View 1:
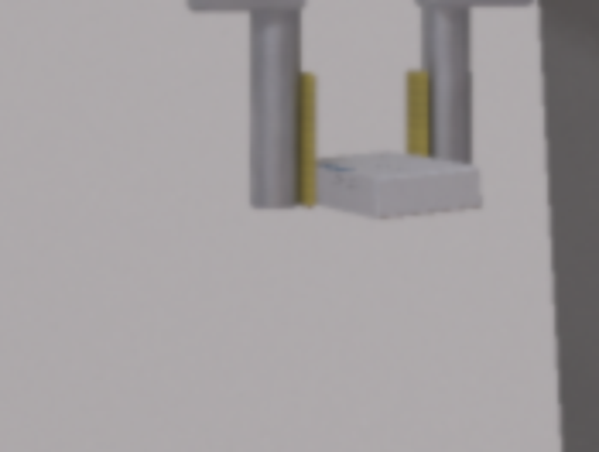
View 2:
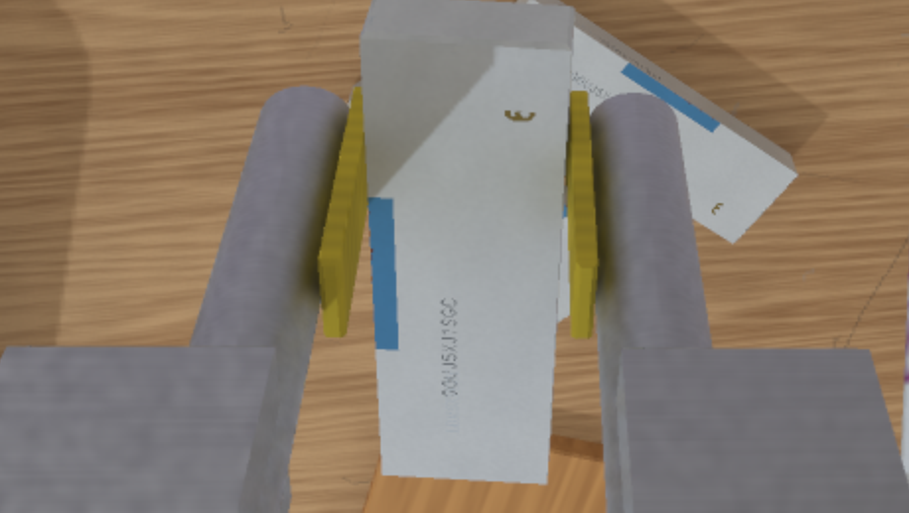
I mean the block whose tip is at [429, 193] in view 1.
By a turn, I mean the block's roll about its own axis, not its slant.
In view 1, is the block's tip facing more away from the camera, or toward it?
Toward
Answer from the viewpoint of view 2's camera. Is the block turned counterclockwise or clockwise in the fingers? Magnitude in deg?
Clockwise, 4 degrees
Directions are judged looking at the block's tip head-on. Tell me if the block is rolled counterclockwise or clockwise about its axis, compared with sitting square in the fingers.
Counterclockwise
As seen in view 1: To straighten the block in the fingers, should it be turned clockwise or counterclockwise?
Clockwise
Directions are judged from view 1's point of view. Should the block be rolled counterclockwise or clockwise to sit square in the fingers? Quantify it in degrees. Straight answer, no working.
Clockwise, 4 degrees
